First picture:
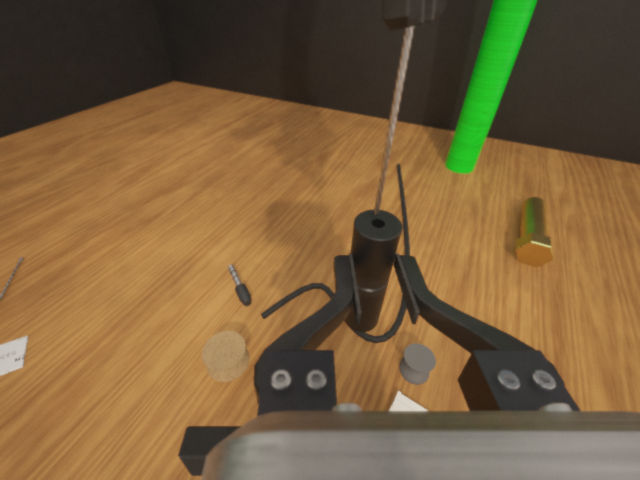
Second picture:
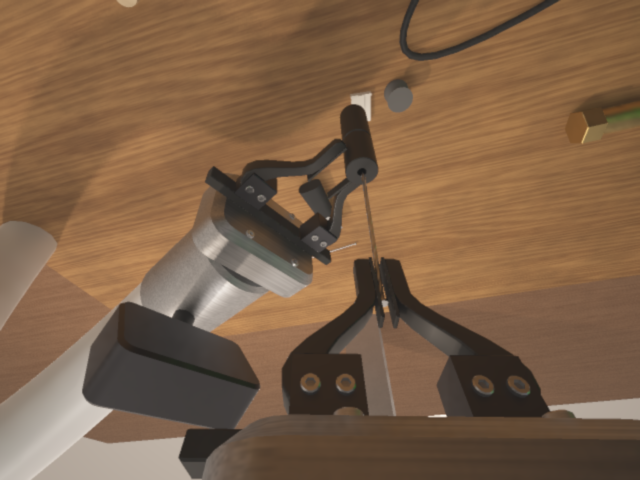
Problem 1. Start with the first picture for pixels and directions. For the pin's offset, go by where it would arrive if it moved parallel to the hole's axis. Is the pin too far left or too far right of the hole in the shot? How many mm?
Left, 1.3 mm
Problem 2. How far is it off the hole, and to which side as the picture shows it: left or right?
1.3 mm to the left
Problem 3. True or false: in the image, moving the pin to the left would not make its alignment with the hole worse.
False
